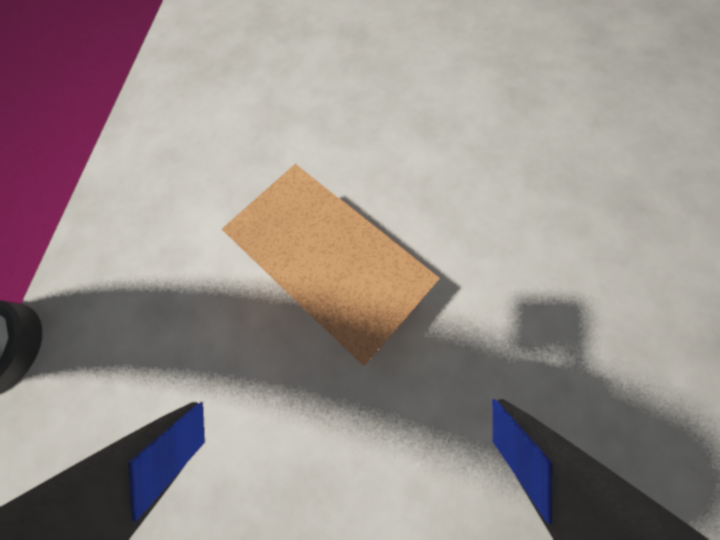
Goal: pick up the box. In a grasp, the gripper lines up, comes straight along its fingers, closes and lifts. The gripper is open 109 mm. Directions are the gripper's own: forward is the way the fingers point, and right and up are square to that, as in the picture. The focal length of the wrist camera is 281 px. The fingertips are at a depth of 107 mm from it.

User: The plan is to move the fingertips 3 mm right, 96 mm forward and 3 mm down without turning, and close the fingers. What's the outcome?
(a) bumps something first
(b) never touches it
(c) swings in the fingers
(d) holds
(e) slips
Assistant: e

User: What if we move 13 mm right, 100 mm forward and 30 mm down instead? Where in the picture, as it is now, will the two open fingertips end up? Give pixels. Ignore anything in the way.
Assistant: (302, 383) and (451, 381)

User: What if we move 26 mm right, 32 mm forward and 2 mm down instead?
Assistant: (294, 388) and (518, 386)
